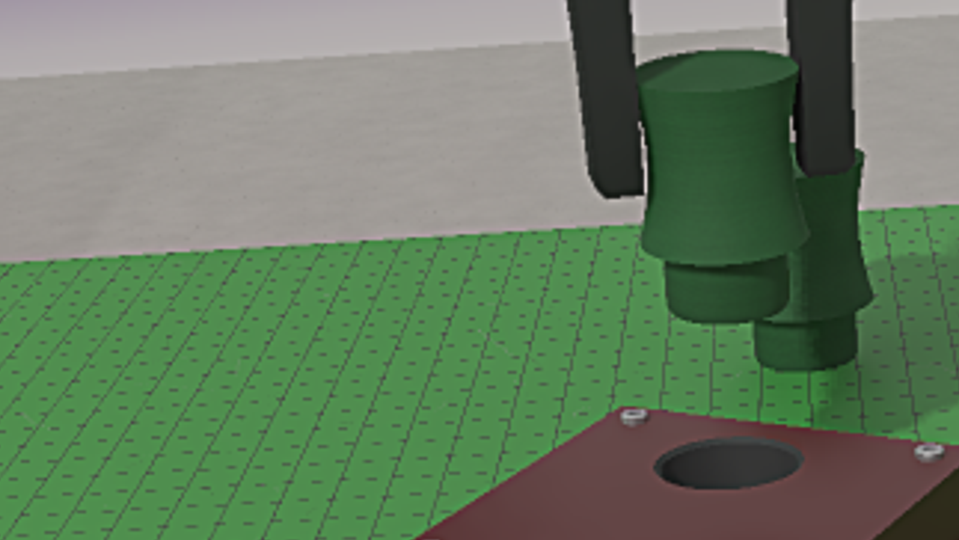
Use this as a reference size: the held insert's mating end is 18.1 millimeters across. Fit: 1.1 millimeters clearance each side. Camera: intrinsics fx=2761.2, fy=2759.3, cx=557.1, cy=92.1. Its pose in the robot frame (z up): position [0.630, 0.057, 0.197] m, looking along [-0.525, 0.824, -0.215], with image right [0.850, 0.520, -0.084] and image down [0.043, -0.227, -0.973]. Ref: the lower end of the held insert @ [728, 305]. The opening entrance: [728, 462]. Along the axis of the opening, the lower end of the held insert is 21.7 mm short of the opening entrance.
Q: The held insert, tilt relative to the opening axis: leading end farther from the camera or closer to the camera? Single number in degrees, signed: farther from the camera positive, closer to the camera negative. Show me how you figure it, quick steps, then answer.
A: Leading end at [728, 305]
30 mm back along its center line: [715, 106]
If it were straight, that would be at [713, 105]
The difference has a component of 1.6 px closer to the camera
At about 1.56 px/mm, that's 1.6 / 1.56 = 1.0 mm
Its tail end leans asin(1.0 / 30) = 2° that way, so its leading end points farther from the camera
Answer: 2
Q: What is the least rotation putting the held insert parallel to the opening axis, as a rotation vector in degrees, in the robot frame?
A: [-1, -1, 0]
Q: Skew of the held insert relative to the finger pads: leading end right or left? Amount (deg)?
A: 0°
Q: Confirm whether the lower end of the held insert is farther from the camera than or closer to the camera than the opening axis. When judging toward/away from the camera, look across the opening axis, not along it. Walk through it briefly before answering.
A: Leading end at [728, 305], opening at [728, 462]
Gap along the axis ≈ 21.7 mm
Pushed straight in, it lands at [739, 445]
Its miss has a component of 16.2 px farther from the camera
Scale that way ≈ 2.37 px/mm
Offset = 16.2 / 2.37 = 6.8 mm
Answer: Farther
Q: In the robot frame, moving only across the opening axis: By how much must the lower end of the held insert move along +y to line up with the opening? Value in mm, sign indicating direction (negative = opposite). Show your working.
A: Move right ≈ -1.7 mm, along [0.87, 0.49, 0.00]
Move farther from the camera ≈ -6.8 mm, along [-0.49, 0.87, 0.00]
y: -1.7 × 0.49 + -6.8 × 0.87 = -6.7 mm
Answer: -6.7
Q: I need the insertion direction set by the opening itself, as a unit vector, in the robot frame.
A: [0.00, 0.00, -1.00]
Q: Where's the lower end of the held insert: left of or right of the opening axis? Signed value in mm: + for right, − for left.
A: 1.7
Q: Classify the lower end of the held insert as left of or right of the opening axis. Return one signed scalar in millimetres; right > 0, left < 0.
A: 1.7
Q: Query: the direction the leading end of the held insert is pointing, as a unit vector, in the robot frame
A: [-0.02, 0.03, -1.00]
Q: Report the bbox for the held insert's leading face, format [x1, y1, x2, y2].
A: [670, 286, 787, 325]
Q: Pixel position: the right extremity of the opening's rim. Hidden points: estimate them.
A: [798, 458]
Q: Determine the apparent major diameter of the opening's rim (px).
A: 139
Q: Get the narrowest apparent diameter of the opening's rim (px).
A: 49
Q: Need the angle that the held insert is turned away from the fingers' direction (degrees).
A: 1
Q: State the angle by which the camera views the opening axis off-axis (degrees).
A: 70
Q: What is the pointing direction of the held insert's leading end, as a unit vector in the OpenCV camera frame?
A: [0.08, 0.97, 0.25]
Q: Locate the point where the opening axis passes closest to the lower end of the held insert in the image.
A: [718, 320]
